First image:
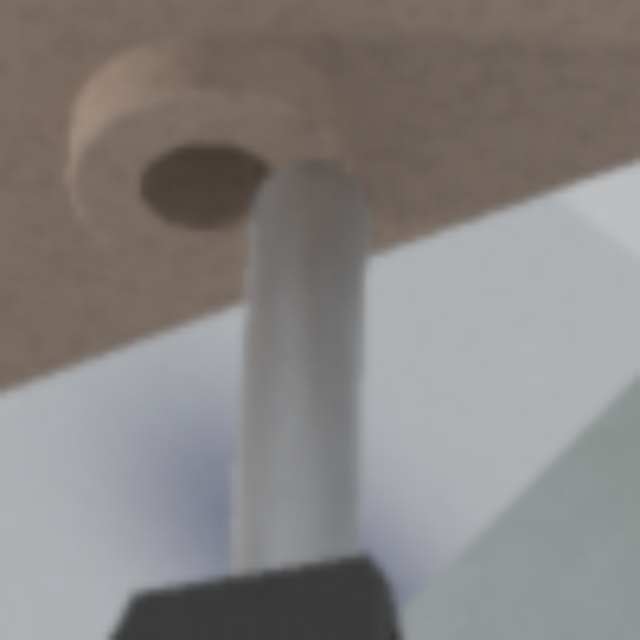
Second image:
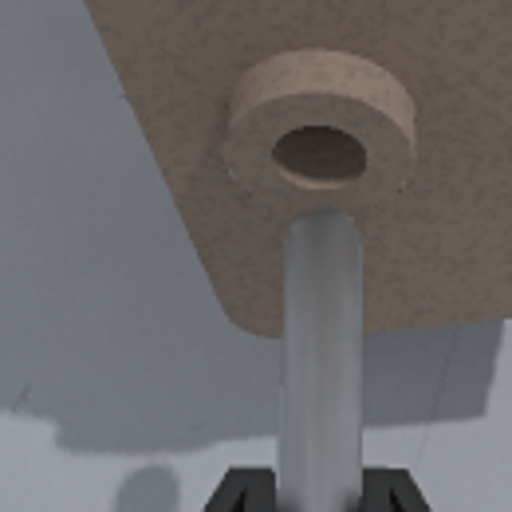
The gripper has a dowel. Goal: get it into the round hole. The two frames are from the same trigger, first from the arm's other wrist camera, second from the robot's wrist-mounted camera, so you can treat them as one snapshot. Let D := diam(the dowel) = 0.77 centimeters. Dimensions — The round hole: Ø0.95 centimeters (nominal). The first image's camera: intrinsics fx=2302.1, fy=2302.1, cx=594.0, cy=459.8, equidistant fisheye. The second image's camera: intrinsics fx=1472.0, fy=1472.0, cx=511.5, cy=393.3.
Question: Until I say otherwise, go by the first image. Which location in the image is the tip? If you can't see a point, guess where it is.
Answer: x=312, y=174
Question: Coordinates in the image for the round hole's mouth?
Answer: x=208, y=188
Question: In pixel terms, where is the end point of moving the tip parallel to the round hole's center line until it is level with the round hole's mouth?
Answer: x=312, y=160
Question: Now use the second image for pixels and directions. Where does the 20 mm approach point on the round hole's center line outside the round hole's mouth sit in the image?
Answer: x=313, y=321
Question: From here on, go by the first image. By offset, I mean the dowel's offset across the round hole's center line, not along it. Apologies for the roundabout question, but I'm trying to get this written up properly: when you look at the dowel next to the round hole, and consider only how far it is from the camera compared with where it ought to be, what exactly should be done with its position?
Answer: Move it farther from the camera
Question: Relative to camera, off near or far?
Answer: Near
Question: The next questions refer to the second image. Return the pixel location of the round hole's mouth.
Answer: x=319, y=158
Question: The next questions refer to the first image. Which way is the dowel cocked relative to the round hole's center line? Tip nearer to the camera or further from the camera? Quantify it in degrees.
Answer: 0°
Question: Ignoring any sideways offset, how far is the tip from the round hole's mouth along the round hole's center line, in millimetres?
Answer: 1 mm
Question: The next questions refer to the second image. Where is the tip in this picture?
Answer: x=324, y=217
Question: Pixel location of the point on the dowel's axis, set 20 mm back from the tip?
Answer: x=321, y=373
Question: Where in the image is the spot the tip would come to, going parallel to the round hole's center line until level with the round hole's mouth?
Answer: x=324, y=208
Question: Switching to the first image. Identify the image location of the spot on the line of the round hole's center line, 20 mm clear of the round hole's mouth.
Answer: x=202, y=434
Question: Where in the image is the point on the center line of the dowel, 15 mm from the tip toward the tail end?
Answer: x=302, y=357
